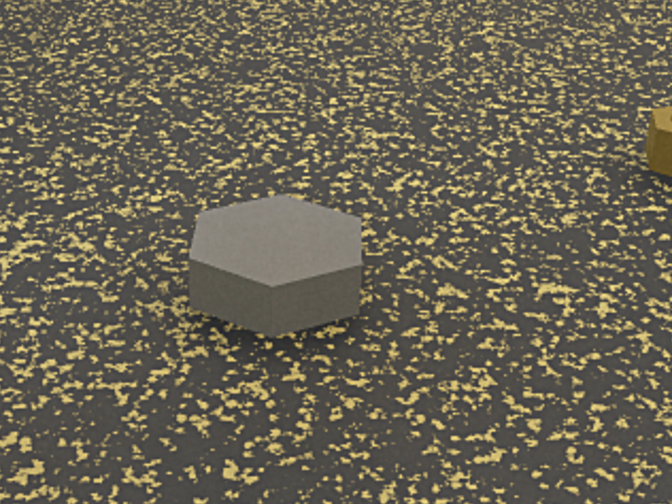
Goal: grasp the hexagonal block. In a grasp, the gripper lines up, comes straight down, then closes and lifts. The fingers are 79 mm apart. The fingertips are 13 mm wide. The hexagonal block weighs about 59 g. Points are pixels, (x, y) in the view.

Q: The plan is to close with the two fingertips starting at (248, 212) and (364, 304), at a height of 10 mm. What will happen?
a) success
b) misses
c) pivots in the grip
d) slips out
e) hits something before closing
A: a
